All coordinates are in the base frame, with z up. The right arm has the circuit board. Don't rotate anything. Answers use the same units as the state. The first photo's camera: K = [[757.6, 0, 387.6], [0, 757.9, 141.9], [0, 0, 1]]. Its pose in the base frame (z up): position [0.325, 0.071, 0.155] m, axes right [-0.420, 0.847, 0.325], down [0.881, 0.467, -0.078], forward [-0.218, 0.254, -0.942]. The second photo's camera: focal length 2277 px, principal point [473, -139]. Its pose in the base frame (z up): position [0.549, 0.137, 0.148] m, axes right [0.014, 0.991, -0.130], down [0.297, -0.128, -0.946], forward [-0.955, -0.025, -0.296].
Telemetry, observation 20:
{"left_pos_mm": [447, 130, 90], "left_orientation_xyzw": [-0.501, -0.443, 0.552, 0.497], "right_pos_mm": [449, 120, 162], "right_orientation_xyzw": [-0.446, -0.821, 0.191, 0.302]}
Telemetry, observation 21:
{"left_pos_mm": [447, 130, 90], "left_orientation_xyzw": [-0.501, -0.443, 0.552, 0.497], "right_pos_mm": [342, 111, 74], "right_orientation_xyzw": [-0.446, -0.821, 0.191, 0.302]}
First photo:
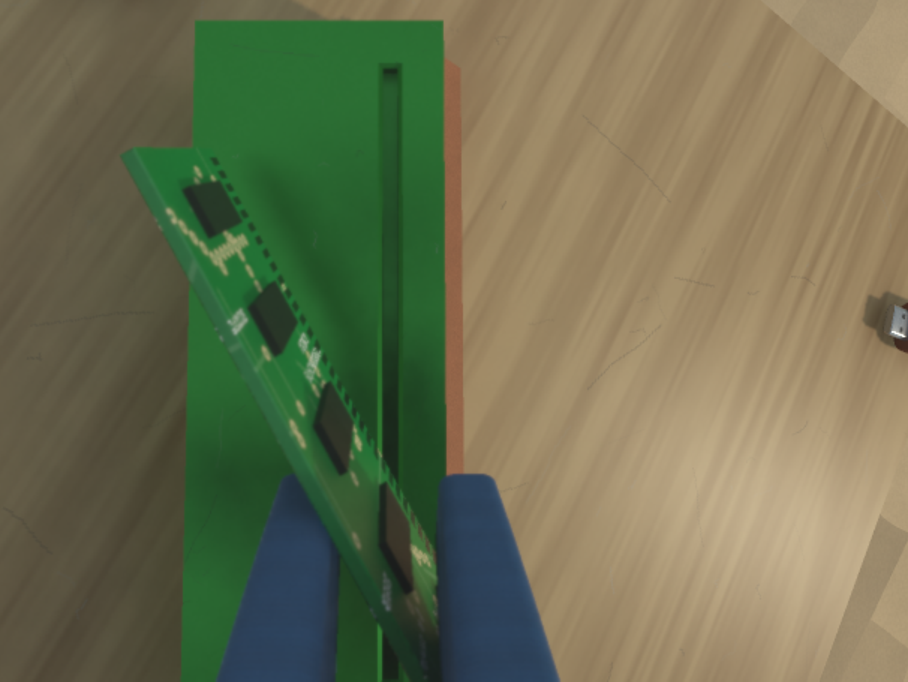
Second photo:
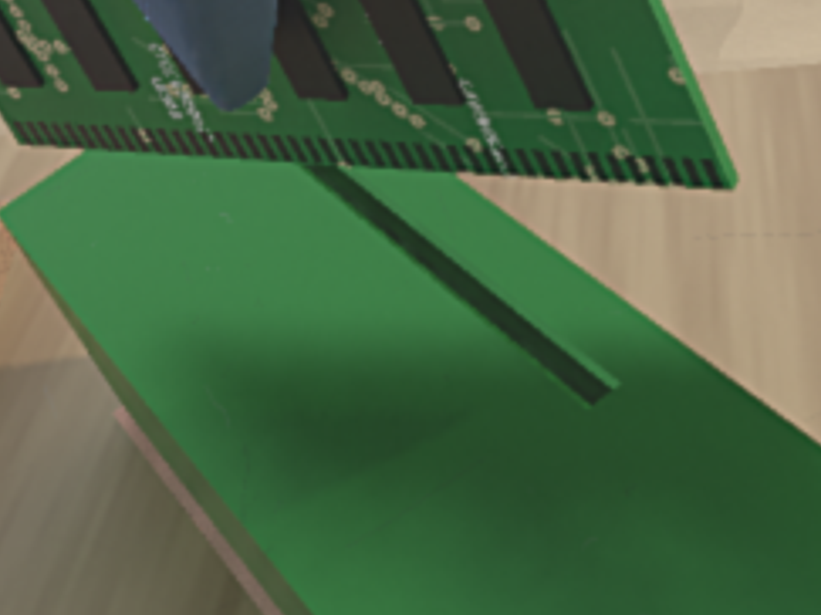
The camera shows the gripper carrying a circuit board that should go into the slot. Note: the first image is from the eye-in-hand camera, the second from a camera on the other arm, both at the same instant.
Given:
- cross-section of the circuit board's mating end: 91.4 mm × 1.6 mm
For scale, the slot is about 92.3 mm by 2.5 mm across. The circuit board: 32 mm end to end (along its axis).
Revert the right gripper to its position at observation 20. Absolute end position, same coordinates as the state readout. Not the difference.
[449, 120, 162]
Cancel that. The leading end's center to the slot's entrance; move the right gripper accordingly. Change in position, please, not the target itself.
[-10, 3, -11]
